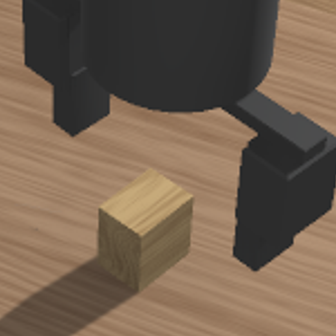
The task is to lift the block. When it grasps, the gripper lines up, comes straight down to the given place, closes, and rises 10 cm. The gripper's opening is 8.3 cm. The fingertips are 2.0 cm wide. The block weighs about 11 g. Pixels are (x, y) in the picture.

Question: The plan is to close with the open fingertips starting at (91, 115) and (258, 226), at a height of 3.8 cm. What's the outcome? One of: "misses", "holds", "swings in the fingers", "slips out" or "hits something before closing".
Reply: misses
